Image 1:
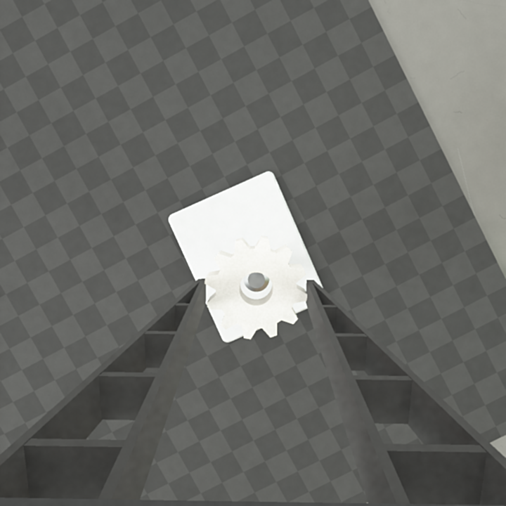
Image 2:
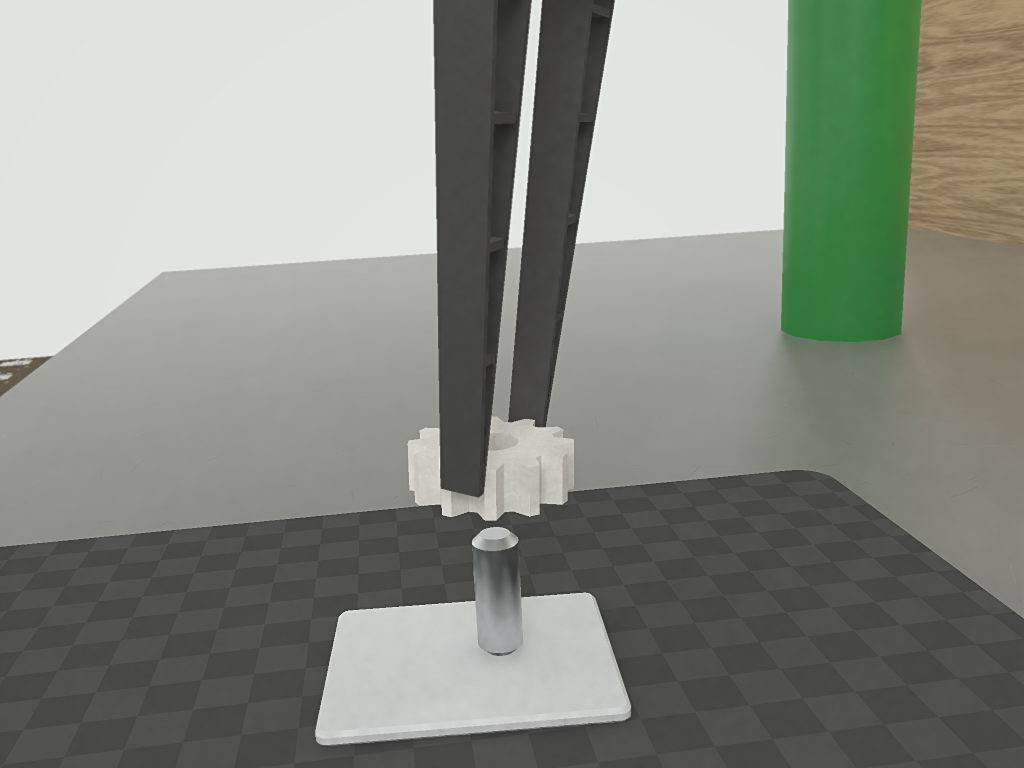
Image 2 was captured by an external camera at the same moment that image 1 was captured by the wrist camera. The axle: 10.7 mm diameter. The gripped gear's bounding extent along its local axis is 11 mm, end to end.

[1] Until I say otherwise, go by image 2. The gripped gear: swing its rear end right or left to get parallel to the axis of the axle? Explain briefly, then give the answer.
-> Leading end at (491, 487)
10 mm back along its center line: (491, 445)
If it were straight, that would be at (489, 445)
The difference has a component of 1.8 px right
At about 4.51 px/mm, that's 1.8 / 4.51 = 0.4 mm
Its rear end leans asin(0.4 / 10) = 2° that way, so its leading end points left
So: left
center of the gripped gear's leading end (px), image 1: (256, 283)
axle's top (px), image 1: (256, 279)
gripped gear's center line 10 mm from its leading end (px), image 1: (256, 288)
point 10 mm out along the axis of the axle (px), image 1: (256, 283)
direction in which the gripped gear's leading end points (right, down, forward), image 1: [0.01, -0.12, 0.99]
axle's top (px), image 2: (494, 533)
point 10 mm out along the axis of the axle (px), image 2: (492, 492)
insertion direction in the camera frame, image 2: [0.05, 0.96, 0.26]
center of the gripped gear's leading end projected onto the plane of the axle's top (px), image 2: (494, 533)
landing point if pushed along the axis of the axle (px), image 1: (256, 279)
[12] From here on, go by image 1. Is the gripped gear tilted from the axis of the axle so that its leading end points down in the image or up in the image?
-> up
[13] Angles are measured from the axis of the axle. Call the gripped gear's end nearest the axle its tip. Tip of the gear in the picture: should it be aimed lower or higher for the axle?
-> lower
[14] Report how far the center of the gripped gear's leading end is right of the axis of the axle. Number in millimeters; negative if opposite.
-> 0.0
